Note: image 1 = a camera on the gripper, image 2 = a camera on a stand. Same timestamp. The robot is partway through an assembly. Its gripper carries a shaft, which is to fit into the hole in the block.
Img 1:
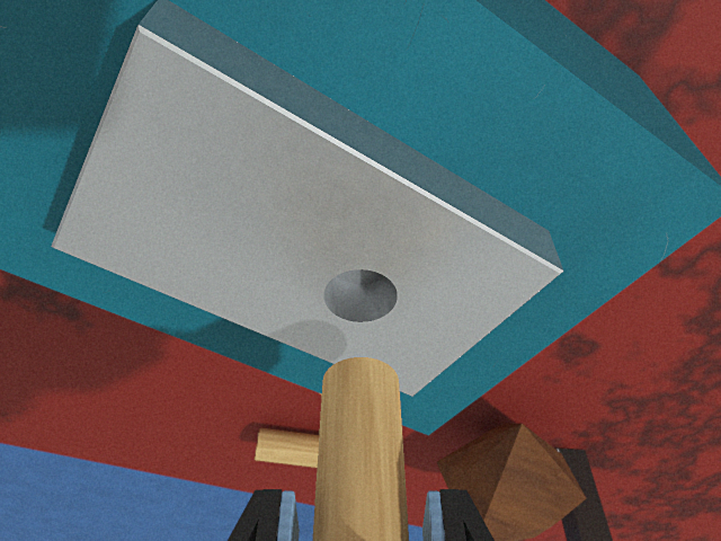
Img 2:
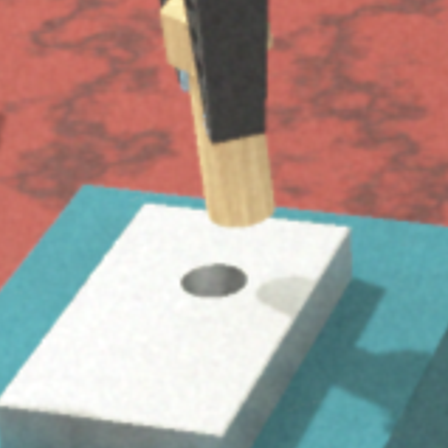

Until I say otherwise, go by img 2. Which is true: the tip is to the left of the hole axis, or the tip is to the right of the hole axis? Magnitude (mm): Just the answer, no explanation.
7 mm right

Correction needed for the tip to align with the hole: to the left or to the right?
left

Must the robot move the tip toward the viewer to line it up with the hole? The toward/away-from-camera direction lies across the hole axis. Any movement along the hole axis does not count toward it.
yes

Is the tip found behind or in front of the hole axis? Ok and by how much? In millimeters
2 mm behind
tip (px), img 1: (360, 383)
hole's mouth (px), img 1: (360, 296)
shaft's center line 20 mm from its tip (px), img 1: (360, 472)
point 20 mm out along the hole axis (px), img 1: (359, 371)
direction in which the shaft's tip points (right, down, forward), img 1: [0.00, -0.63, 0.77]
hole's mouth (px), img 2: (214, 280)
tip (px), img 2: (241, 211)
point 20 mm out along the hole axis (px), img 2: (208, 205)
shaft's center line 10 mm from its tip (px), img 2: (236, 173)
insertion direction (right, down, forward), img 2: [0.02, 0.87, 0.49]
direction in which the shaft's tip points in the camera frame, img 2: [0.07, 0.87, 0.50]
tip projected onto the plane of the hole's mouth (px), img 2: (245, 274)
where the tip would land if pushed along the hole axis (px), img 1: (361, 320)

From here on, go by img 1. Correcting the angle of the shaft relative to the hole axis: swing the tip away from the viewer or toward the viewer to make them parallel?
toward
